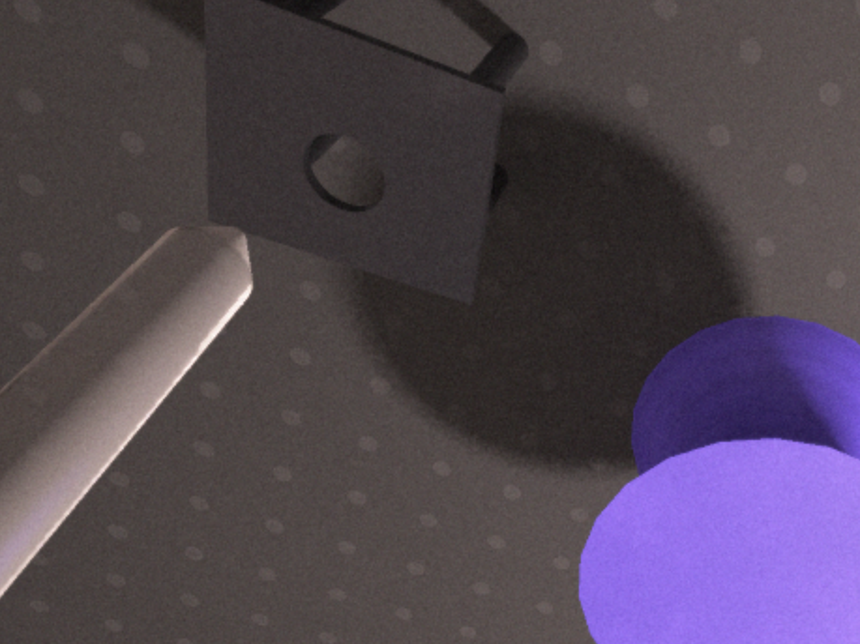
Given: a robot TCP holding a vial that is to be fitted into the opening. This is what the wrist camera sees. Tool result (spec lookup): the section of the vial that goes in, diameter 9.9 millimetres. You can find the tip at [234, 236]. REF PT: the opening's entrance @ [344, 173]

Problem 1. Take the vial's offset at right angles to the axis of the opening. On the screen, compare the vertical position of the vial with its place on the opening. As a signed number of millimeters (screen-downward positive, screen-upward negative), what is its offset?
-4 mm

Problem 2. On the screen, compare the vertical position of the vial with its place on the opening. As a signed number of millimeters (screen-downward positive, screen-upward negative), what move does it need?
+4 mm

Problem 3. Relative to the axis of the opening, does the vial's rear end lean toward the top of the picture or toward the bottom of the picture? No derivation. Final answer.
Down

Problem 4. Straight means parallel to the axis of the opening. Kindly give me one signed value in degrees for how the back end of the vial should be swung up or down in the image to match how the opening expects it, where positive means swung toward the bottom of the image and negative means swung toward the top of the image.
-2.4°
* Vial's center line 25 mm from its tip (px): [144, 333]
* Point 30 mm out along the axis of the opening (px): [272, 248]
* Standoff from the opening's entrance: 38 mm
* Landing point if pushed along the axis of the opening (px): [333, 142]
